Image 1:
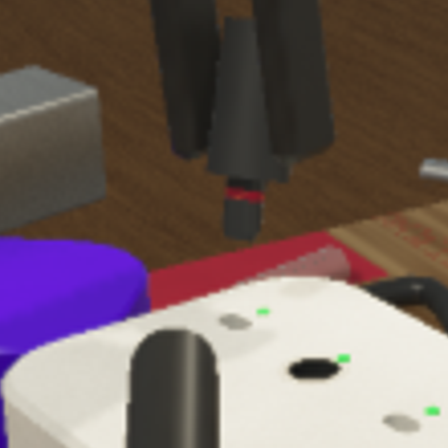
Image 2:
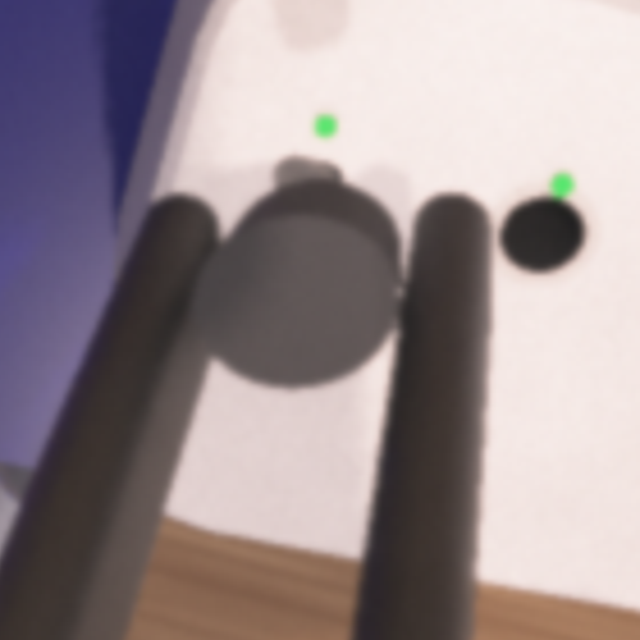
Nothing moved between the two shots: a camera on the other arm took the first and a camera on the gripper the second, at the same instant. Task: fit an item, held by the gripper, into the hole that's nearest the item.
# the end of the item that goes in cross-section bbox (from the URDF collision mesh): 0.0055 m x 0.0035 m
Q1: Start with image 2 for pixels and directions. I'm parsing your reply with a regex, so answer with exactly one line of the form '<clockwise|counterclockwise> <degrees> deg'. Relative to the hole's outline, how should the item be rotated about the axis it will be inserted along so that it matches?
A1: clockwise 24 deg
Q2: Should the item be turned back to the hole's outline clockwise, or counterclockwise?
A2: clockwise
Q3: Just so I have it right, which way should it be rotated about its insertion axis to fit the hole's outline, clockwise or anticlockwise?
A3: Clockwise
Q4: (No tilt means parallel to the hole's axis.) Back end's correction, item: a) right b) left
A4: a
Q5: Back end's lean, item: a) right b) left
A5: b
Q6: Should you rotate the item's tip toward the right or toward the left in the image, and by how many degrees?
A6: Toward the left, 4°
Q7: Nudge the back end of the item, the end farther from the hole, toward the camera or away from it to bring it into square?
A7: Away from it
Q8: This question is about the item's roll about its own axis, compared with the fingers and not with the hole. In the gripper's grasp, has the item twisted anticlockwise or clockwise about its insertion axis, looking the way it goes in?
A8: Anticlockwise
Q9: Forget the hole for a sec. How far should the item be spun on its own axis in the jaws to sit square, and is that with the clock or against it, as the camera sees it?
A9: 7 degrees with the clock
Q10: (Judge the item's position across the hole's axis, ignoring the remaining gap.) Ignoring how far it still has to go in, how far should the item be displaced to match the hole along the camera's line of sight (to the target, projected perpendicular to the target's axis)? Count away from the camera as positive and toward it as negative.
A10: +1 mm
